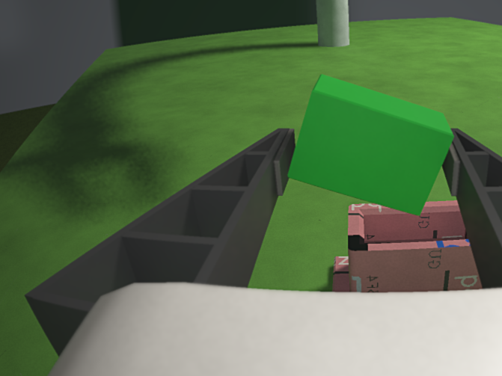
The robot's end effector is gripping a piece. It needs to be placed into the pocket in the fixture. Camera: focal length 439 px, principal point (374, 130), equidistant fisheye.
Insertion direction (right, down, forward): [0.01, 0.94, 0.34]
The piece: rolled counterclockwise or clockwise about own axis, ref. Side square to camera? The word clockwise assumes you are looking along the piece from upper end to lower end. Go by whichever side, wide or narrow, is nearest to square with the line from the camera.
Counterclockwise
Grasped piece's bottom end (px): (355, 183)
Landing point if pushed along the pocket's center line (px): (357, 258)
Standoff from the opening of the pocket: 32.0 mm
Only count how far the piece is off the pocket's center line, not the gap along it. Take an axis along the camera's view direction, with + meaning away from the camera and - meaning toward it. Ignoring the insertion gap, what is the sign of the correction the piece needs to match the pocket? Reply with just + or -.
+
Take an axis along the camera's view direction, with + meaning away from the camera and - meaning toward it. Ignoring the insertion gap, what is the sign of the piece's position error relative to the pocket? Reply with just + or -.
-
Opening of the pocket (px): (419, 223)
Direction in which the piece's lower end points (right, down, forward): [-0.32, 0.89, 0.33]
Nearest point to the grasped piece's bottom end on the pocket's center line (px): (422, 154)
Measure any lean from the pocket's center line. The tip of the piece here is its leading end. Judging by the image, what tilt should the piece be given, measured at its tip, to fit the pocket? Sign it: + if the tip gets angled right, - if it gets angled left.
19°
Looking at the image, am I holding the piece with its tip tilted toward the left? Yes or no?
Yes
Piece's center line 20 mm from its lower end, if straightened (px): (353, 128)
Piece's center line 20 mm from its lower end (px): (373, 131)
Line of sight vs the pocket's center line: 58°
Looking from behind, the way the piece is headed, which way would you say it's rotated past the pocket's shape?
Clockwise.
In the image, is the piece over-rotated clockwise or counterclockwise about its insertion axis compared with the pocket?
clockwise
